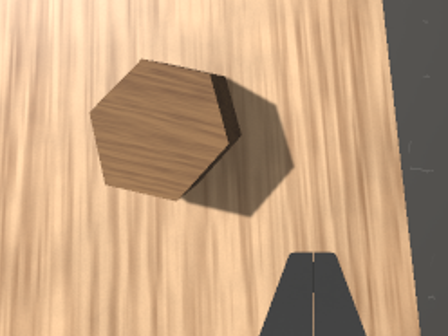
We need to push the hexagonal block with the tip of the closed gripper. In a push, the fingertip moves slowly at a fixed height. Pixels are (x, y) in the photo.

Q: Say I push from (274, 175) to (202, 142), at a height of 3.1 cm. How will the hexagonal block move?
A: It slides along with almost no turn.

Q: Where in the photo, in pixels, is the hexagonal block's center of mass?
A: (171, 124)

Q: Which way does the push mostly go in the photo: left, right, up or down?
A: left
